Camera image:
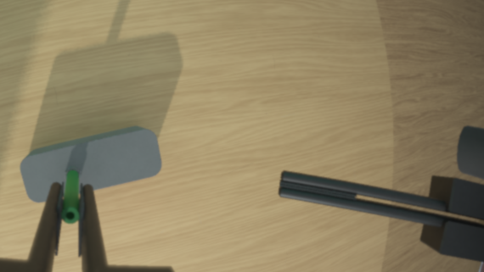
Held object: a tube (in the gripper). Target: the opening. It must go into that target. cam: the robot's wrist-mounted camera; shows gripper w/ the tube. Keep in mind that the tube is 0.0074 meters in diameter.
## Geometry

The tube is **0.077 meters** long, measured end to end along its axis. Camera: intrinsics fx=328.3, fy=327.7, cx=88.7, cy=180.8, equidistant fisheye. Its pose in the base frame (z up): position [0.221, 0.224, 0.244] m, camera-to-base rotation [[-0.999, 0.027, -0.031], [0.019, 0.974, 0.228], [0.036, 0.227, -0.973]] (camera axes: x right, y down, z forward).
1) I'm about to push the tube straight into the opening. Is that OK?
Yes. It's lined up and straight, so slide it straight in.
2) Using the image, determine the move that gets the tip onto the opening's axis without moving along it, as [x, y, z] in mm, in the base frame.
[0.0, 0.3, 0.0]
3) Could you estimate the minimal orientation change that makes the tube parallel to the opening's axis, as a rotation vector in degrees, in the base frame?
[0, 0, 0]
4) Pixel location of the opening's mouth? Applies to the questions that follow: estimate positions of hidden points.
[72, 176]
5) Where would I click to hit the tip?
[72, 175]
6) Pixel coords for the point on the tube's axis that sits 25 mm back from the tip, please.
[72, 185]
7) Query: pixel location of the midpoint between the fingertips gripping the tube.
[71, 202]
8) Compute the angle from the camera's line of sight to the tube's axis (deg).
12
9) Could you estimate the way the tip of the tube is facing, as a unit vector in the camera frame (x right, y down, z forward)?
[-0.04, -0.22, 0.97]
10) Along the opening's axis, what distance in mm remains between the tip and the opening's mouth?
Can't tell exactly from nearly end-on: about 0 to 18 mm. A look from the side would settle it.
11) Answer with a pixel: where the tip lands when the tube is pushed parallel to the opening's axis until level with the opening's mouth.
[72, 175]
